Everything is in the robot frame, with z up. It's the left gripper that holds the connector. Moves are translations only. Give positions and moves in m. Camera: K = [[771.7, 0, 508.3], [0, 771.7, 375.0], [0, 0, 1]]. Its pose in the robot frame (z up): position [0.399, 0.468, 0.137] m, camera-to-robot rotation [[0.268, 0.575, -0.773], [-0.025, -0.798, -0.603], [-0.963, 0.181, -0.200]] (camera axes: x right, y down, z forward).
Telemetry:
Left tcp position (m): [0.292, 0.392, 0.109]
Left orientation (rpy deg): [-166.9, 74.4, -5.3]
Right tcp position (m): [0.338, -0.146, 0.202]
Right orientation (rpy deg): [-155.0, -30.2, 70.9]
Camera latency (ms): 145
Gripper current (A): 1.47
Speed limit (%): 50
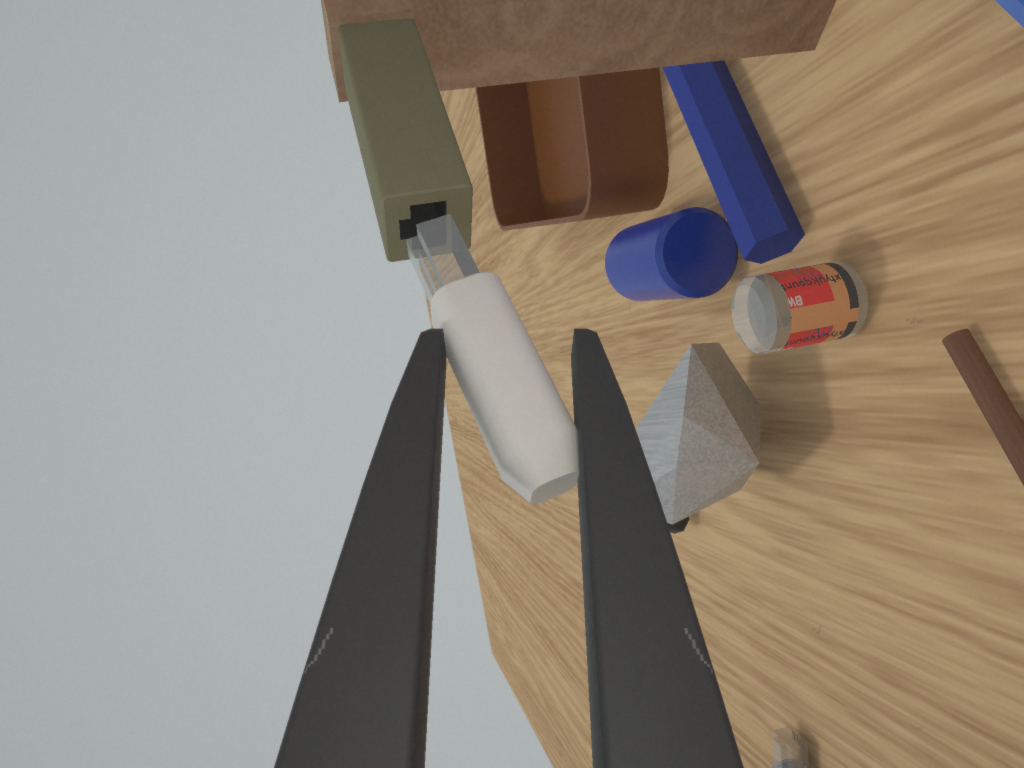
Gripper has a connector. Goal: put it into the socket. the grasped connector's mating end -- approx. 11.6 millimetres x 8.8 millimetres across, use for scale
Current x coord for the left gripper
0.292 m

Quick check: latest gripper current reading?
1.47 A

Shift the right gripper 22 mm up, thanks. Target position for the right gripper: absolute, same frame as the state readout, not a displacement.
[0.338, -0.146, 0.224]
